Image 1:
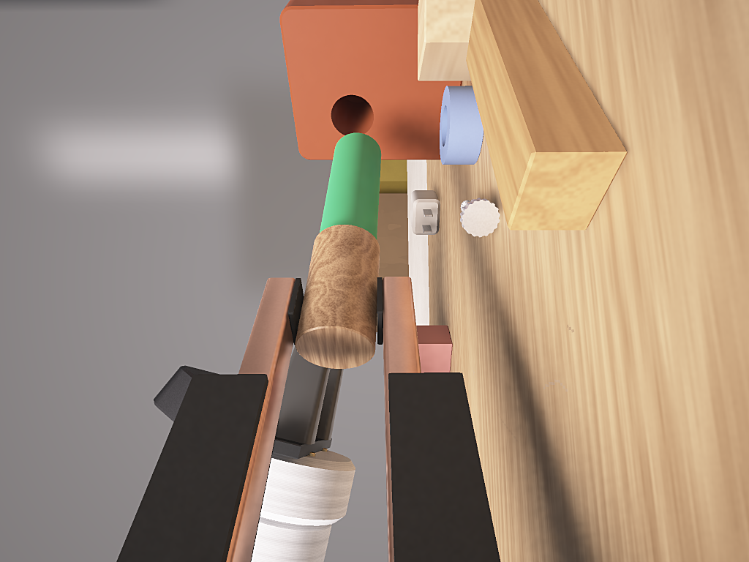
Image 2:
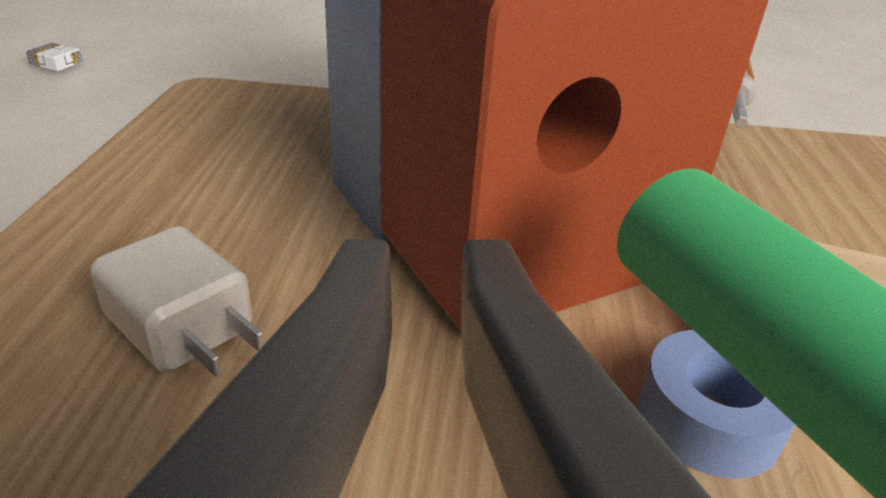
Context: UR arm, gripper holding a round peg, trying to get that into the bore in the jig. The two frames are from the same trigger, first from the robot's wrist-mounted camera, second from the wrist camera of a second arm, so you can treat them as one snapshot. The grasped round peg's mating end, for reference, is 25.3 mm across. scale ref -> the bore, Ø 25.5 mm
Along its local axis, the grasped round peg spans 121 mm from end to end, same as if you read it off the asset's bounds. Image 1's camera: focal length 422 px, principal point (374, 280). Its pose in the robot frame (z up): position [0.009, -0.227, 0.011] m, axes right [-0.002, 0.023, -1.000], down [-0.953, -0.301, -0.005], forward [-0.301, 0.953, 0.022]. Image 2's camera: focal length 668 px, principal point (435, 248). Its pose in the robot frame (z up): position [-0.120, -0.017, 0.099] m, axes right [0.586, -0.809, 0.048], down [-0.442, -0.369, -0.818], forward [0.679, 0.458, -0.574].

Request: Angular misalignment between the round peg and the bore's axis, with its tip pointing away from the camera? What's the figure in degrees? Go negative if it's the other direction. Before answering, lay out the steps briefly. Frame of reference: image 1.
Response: If it were straight, the round peg would be seen about 28° from end-on
It's seen about 33° from end-on
Its tail end leans 33 - 28 = 5° further from the camera, so its tip points nearer to the camera
So: -5
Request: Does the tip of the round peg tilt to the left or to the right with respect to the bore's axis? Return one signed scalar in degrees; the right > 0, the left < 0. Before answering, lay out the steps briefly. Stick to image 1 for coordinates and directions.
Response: Tip at (357, 154)
50 mm back along its center line: (350, 215)
If it were straight, that would be at (352, 207)
The difference has a component of 0.9 px to the left
At about 2.19 px/mm, that's 0.9 / 2.19 = 0.4 mm
Its tail end leans asin(0.4 / 50) = 0° that way
So: 0
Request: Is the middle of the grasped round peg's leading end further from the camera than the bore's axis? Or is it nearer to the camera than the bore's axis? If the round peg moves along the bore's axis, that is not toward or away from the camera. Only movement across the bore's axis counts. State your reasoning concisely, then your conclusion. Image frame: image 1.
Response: Image 1: tip at (357, 154), bore at (352, 116)
Image 2: tip at (668, 223), bore at (579, 126)
Let g be the gap along the axis, d the offset away from image 1's camera, and s the offset to the right in image 1
s ≈ 5.5 mm
In image 1 it looks 18.2 mm out along the axis: 0.4 g + 0.92 d - 0.02 s = 18.2
In image 2 it looks 26.5 mm out along the axis: 0.73 g - 0.62 d + 0.28 s = 26.5
Solving: g = 37.3 mm, d = 3.7 mm
So: Further
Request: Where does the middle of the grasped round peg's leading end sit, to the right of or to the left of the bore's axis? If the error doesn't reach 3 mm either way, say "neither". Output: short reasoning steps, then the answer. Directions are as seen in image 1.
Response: Tip at (357, 154), bore at (352, 116)
Gap along the axis ≈ 37.5 mm
Pushed straight in, it lands at (360, 124)
Its miss has a component of 9.2 px to the right
Scale that way ≈ 1.68 px/mm
Offset = 9.2 / 1.68 = 5.5 mm
So: Right
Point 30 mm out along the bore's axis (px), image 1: (349, 140)
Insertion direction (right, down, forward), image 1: [0.02, -0.70, 0.71]
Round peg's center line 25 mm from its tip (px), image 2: (757, 293)
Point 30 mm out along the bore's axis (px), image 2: (665, 182)
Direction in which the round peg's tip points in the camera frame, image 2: [-0.38, -0.53, 0.76]
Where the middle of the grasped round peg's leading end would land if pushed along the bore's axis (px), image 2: (562, 147)
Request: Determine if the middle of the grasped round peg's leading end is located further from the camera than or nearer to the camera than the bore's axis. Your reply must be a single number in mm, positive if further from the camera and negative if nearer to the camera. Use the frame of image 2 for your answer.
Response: -0.9
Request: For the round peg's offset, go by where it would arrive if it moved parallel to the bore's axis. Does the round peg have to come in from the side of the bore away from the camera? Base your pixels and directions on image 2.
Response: No
